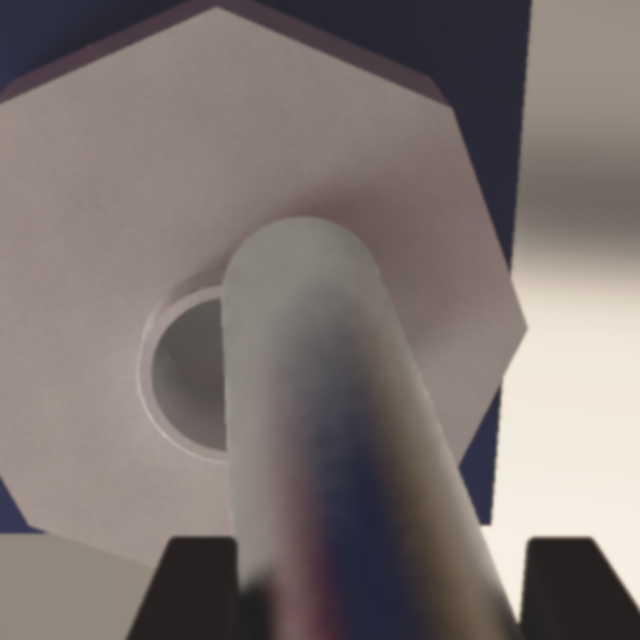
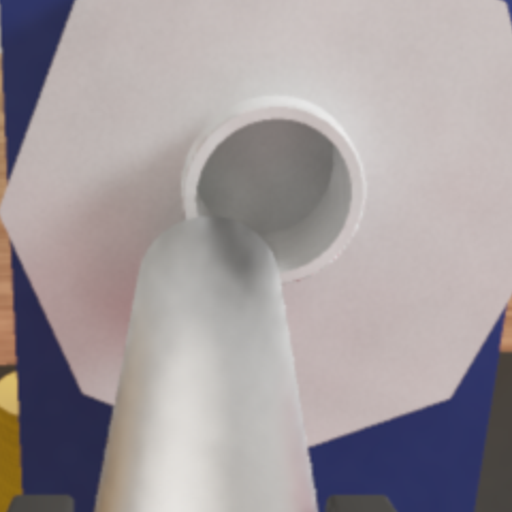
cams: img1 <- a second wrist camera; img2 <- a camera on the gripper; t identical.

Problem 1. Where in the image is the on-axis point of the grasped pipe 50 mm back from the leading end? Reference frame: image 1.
(332,439)
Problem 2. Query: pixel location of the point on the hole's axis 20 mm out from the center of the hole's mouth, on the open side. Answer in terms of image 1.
(232,430)
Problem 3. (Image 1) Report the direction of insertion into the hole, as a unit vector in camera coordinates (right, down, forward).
[-0.03, -0.46, 0.89]
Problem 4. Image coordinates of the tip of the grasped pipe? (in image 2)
(208,286)
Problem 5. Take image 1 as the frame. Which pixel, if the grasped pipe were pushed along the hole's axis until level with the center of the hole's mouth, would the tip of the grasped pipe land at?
(301,288)
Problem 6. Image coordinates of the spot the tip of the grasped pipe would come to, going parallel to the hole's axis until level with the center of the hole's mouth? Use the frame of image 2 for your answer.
(207,279)
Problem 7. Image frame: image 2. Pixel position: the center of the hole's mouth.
(273,198)
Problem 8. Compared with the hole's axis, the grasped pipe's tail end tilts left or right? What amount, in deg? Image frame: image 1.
Right, 2 degrees
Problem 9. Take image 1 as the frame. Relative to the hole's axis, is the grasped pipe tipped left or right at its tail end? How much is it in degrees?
Right, 2 degrees
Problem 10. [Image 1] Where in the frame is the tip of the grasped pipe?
(302,296)
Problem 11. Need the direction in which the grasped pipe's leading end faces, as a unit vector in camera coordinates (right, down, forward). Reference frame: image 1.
[-0.07, -0.46, 0.89]
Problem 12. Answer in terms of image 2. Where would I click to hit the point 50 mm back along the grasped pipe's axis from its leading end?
(206,411)
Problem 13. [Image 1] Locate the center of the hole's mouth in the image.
(234,376)
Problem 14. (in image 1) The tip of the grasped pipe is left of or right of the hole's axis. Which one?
Right
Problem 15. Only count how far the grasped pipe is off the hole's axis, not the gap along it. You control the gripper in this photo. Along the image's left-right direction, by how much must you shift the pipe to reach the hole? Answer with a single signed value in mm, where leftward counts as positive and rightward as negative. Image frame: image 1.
+10.5 mm
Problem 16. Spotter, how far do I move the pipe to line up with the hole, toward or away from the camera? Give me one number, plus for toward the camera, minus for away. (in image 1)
-13.6 mm
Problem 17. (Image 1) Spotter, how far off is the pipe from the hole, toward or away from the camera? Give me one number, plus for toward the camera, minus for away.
+13.6 mm
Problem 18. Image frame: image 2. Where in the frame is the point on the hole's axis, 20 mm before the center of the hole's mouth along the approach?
(284,232)
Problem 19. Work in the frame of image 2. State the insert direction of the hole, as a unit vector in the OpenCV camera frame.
[0.03, -0.46, 0.89]
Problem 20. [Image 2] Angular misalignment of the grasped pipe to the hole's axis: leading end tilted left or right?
Right
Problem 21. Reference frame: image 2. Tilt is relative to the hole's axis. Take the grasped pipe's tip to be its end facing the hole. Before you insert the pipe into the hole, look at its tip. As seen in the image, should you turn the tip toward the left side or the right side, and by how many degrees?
The left side, 2 degrees
